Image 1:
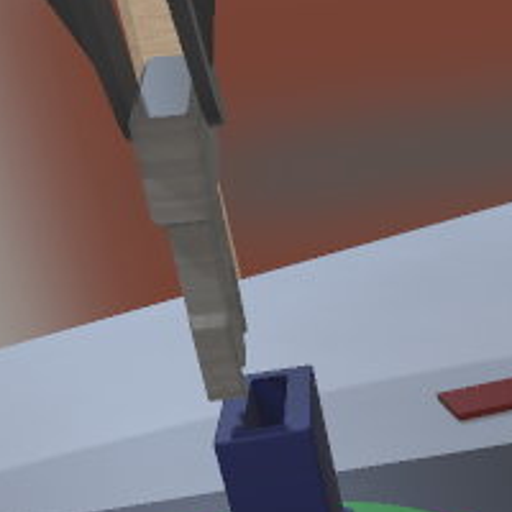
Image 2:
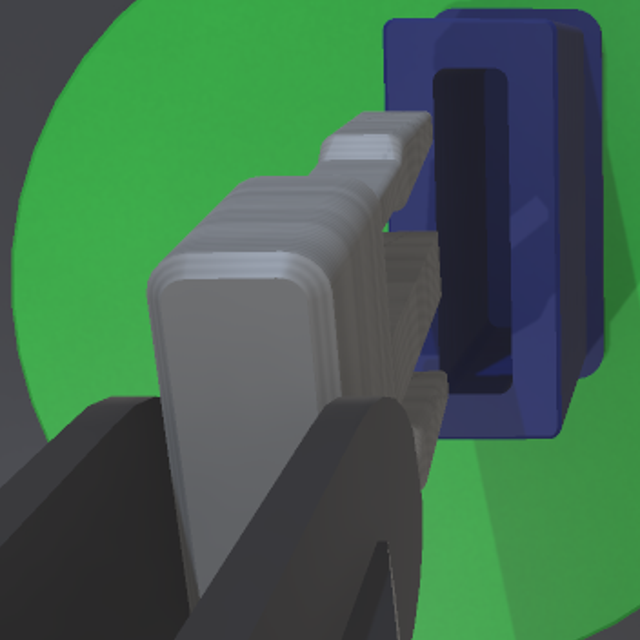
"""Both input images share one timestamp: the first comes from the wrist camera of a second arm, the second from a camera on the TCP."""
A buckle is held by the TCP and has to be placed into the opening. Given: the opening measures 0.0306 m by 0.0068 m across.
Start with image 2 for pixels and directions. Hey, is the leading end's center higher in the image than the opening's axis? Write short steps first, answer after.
Leading end at (405, 262), opening at (473, 233)
Gap along the axis ≈ 7.8 mm
Pushed straight in, it lands at (424, 248)
Its miss has a component of 14.2 px toward the bottom of the picture
Scale that way ≈ 10.68 px/mm
Offset = 14.2 / 10.68 = 1.3 mm
=> no
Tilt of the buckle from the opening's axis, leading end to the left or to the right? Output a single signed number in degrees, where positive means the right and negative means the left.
-3
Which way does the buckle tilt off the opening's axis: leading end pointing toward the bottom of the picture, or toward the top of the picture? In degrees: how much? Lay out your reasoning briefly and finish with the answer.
Leading end at (405, 262)
20 mm back along its center line: (357, 363)
If it were straight, that would be at (340, 309)
The difference has a component of 55.0 px toward the bottom of the picture
At about 13.91 px/mm, that's 55.0 / 13.91 = 4.0 mm
Its back end leans asin(4.0 / 20) = 12° that way, so its leading end points toward the top of the picture
=> 12° up
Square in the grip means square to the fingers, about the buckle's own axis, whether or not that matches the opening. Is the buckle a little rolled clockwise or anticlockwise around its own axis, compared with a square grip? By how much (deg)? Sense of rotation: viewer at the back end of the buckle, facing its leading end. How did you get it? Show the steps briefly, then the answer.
Across its leading end, its midline runs from (369, 262) to (440, 261)
Square in the fingers, that would run from (369, 263) to (440, 261)
So it's rolled about 1° clockwise
=> 1° clockwise
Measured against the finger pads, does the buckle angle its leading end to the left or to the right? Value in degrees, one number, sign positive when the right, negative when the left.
-5
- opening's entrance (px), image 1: (266, 400)
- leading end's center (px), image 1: (228, 362)
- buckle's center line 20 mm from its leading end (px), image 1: (202, 244)
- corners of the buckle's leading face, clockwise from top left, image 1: (212, 329), (247, 326), (246, 397), (208, 401)
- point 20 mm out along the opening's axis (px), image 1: (238, 282)
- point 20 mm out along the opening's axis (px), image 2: (428, 271)
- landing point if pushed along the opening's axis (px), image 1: (239, 406)
